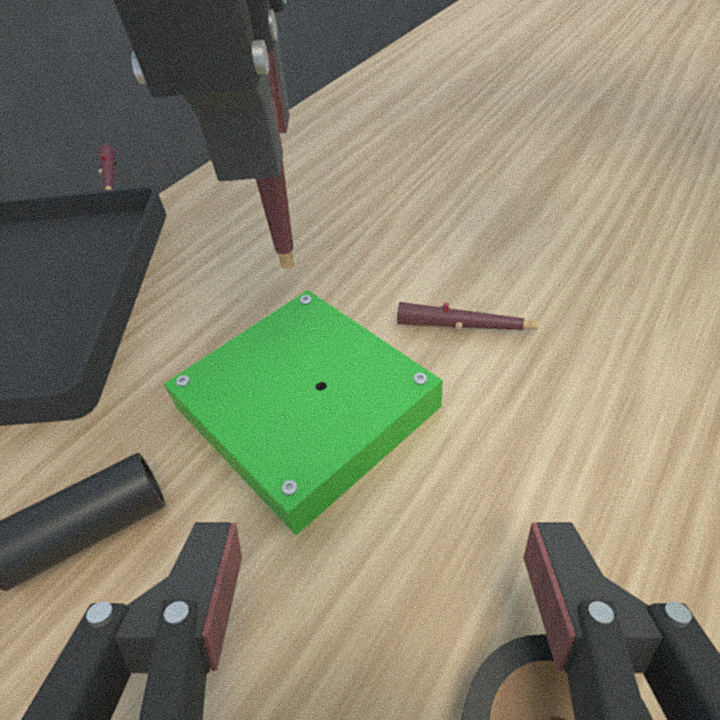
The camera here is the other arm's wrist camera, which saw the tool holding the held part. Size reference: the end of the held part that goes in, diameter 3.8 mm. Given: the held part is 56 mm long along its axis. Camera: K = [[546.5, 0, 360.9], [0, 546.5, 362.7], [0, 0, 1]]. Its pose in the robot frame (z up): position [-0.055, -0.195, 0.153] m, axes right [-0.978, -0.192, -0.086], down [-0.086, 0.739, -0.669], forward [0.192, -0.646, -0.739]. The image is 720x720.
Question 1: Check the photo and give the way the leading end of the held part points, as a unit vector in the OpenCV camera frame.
[0.05, 0.64, 0.77]
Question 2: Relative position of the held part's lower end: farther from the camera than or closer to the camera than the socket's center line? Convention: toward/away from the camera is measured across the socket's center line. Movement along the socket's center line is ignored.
closer
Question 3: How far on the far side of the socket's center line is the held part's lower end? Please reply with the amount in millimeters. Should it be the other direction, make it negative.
-3.2
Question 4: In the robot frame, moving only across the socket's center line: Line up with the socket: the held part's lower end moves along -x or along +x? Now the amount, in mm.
0.4 mm -x
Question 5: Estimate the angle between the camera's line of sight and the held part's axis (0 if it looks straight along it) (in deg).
50.8
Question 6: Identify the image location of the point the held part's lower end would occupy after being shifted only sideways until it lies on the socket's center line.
[292, 256]
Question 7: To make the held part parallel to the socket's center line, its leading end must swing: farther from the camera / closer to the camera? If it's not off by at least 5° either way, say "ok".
ok
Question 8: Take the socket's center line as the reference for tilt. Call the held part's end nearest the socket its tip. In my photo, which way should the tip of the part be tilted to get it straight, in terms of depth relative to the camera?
Toward the camera
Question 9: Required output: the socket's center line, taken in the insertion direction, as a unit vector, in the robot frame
[0.00, 0.00, -1.00]
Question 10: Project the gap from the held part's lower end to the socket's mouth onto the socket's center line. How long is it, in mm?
55.6 mm
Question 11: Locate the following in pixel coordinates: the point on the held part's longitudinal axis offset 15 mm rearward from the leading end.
[278, 218]
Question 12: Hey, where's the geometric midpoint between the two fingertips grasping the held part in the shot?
[256, 145]
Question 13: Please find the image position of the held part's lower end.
[287, 264]
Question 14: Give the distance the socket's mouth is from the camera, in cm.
19.1 cm
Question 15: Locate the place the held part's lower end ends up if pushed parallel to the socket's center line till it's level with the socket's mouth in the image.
[317, 394]
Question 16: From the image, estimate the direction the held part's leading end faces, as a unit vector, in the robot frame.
[0.05, -0.04, -1.00]
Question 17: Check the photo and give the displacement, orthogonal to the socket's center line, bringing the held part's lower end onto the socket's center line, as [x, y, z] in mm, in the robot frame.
[-0.4, -3.6, 0.0]
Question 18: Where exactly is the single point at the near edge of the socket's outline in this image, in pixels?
[322, 390]
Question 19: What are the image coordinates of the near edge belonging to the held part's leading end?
[288, 269]
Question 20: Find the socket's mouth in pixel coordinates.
[321, 386]
